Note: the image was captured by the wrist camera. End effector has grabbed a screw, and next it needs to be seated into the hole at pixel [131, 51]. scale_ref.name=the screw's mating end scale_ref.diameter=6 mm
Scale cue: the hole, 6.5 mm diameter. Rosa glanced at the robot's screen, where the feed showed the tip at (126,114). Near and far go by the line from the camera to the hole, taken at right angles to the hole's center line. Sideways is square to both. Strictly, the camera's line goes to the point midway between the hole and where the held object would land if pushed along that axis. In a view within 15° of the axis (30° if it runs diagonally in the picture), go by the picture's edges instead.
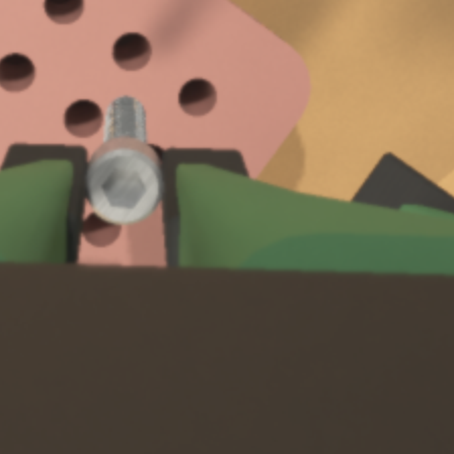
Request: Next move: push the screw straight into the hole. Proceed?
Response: No. Swing the screw's rear end 6° right and 4° to the far side, pivoting on its tip. Move the screw 5 mm right and 6 mm to the near side. Then slide it straight in.
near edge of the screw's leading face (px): (118,96)
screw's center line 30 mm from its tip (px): (124,183)
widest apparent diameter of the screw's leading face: 38 px
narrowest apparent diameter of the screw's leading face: 37 px
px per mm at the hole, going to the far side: 6.0
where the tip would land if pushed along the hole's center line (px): (118,94)
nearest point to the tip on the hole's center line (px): (140,68)
